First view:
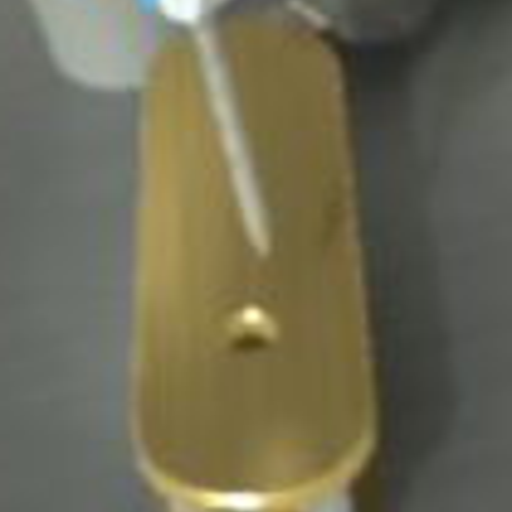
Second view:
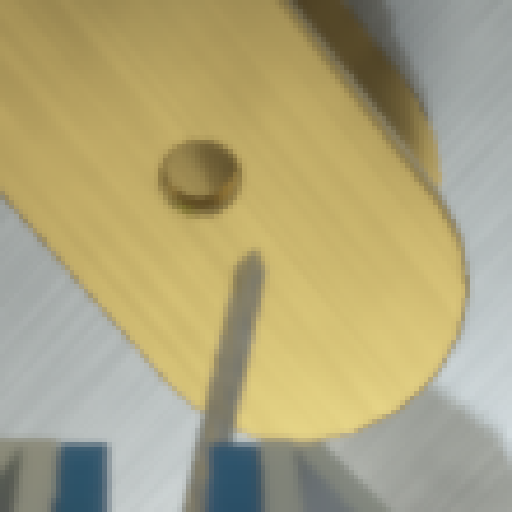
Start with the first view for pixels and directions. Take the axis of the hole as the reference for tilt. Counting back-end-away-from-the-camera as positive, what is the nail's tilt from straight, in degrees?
3 degrees
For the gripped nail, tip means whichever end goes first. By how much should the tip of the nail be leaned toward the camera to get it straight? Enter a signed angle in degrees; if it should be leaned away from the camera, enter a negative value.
-3°
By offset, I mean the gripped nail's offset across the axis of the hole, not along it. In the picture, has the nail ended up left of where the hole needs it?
No
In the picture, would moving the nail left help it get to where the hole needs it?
Yes
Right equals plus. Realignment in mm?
-2 mm
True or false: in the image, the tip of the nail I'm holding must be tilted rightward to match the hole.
False
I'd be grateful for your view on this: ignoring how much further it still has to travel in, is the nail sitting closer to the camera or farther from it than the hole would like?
closer
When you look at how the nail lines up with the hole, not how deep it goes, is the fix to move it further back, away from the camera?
Yes
